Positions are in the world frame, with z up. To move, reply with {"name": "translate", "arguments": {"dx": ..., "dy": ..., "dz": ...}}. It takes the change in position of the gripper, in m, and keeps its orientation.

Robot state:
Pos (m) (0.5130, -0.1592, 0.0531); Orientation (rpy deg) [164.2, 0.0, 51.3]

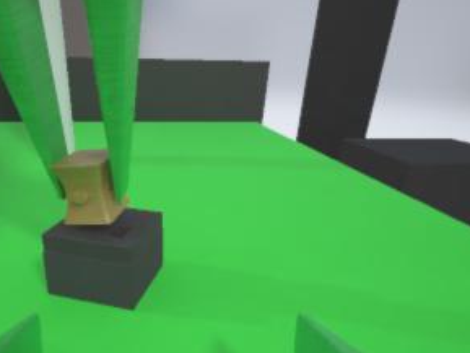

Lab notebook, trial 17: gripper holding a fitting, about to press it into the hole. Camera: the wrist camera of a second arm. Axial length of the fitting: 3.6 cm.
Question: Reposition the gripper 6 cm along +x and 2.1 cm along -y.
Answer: {"name": "translate", "arguments": {"dx": 0.0600, "dy": -0.0210, "dz": 0.0000}}

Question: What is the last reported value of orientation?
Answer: [164.2, 0.0, 51.3]
